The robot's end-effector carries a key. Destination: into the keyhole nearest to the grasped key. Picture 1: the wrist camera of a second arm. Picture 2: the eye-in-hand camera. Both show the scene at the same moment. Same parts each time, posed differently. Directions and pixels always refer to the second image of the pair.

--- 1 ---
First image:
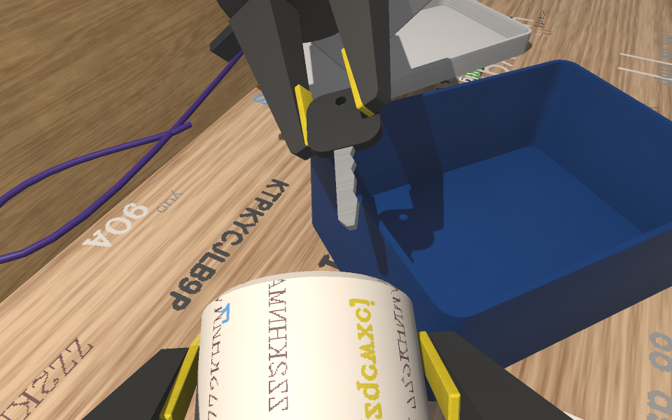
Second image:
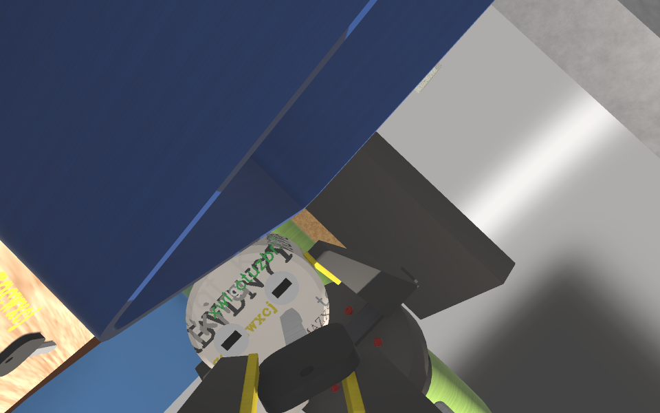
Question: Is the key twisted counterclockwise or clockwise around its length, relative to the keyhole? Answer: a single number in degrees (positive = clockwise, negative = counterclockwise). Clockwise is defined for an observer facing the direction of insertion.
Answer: 19

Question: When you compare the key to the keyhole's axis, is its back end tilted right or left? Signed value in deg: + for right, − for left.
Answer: 1

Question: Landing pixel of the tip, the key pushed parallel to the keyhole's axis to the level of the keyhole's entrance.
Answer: (285, 291)

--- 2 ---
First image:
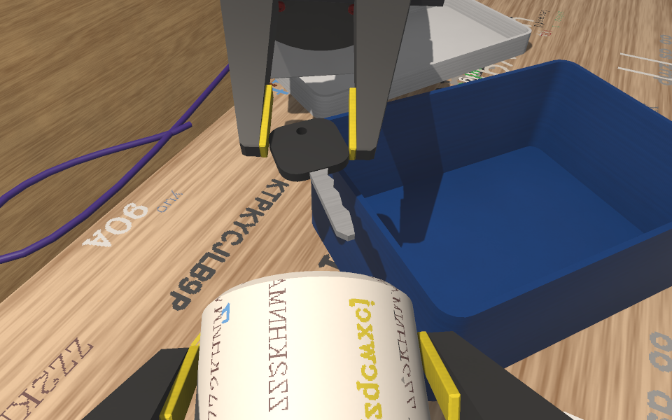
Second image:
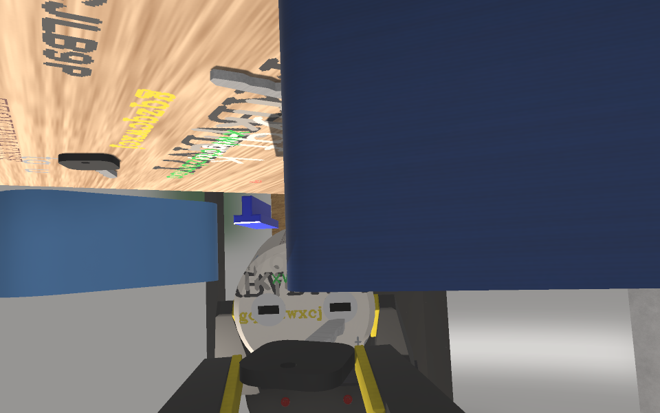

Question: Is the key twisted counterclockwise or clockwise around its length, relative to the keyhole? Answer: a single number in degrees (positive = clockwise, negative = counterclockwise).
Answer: 0

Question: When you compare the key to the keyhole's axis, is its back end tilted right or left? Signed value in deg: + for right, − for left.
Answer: -16

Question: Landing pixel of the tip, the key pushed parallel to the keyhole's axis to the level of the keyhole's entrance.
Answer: (339, 298)

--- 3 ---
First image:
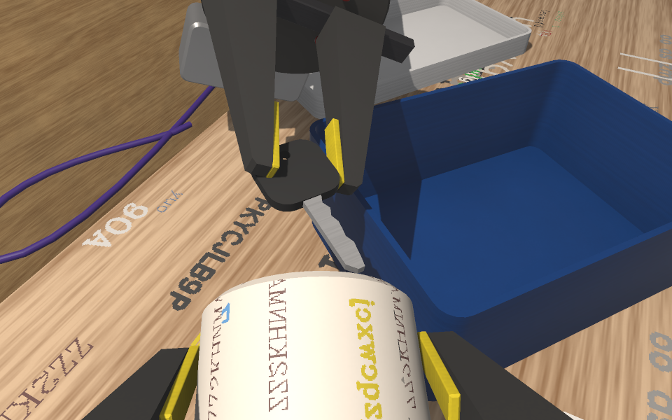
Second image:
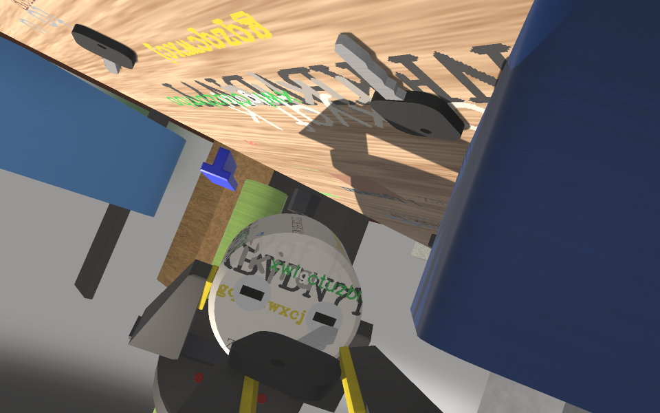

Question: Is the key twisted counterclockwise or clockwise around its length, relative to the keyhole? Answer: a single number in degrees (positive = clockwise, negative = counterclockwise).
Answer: -6

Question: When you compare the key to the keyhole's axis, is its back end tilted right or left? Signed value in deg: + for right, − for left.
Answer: -19

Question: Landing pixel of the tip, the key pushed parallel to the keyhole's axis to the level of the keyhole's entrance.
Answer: (330, 316)

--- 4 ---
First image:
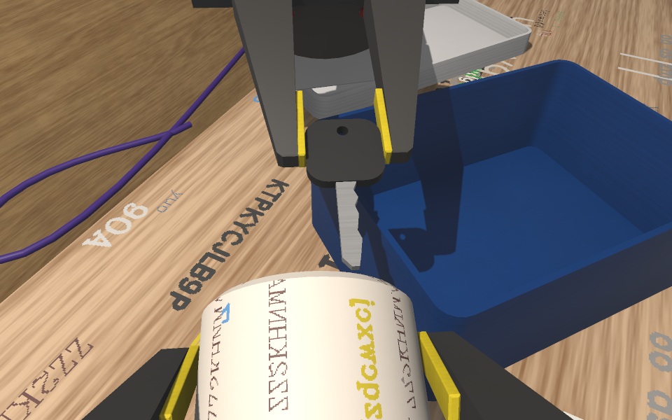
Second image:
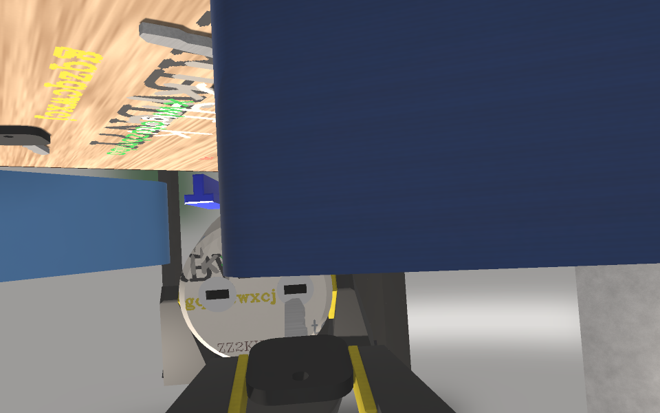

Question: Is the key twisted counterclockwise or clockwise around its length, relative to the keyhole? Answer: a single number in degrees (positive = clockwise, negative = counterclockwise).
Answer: 0

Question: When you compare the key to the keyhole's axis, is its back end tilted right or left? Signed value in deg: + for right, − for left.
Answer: 0

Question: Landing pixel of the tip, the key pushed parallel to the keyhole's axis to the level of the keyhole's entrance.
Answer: (295, 289)

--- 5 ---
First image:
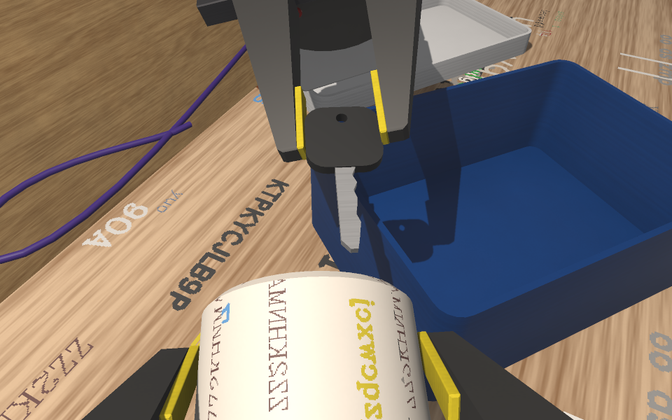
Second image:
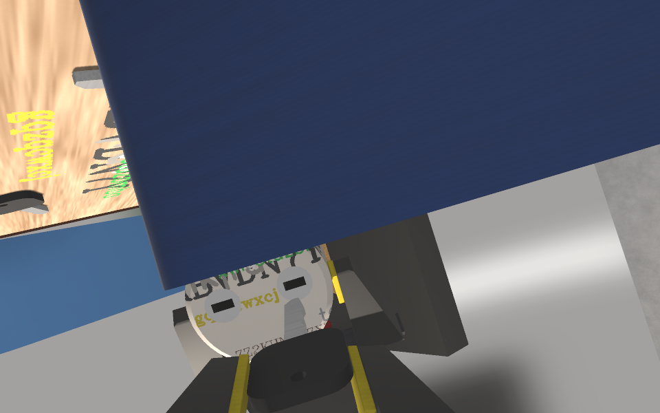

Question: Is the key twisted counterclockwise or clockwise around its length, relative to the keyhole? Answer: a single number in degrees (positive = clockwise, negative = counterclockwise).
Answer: 0

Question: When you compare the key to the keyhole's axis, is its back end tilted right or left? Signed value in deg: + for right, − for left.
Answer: 0

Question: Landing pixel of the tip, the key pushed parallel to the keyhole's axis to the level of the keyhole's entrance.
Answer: (295, 283)
